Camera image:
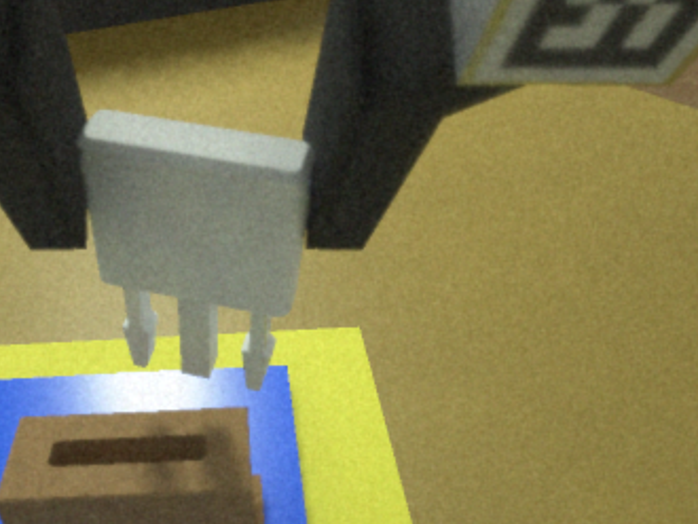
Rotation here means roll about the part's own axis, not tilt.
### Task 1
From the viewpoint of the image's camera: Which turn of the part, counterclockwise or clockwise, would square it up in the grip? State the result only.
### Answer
Counterclockwise
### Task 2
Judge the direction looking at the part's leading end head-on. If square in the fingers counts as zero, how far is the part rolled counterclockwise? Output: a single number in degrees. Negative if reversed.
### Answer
15
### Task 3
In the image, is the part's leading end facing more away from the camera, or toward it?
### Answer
Away
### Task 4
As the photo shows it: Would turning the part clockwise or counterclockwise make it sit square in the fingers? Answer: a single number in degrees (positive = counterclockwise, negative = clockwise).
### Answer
15
